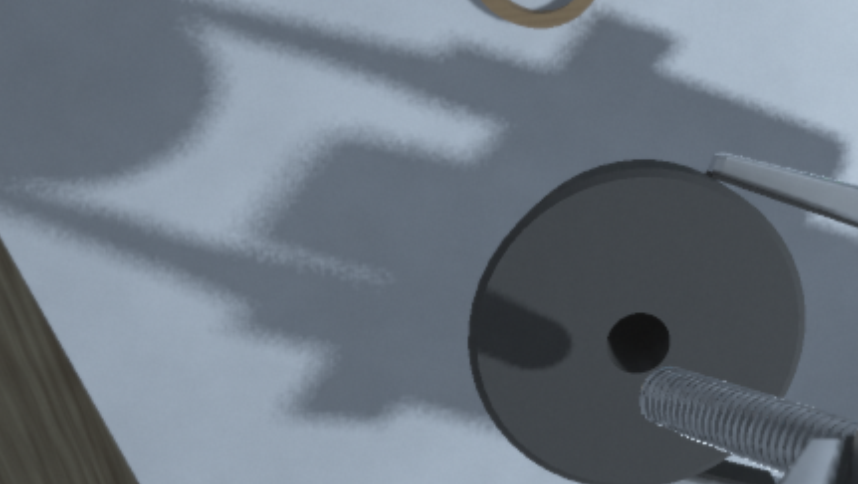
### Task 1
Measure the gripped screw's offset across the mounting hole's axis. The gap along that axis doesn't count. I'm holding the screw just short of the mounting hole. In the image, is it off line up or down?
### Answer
down
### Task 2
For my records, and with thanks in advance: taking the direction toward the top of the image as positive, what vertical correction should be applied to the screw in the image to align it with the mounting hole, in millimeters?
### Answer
+3 mm
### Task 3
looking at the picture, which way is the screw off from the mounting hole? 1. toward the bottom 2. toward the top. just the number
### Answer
1
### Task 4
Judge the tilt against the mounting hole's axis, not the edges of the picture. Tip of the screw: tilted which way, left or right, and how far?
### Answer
28° to the left
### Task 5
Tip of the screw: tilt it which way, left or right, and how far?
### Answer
28° to the right
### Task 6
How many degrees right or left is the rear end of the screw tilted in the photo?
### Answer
28° right.
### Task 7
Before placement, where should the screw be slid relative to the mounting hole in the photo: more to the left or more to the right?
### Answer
It should be slid more to the left.
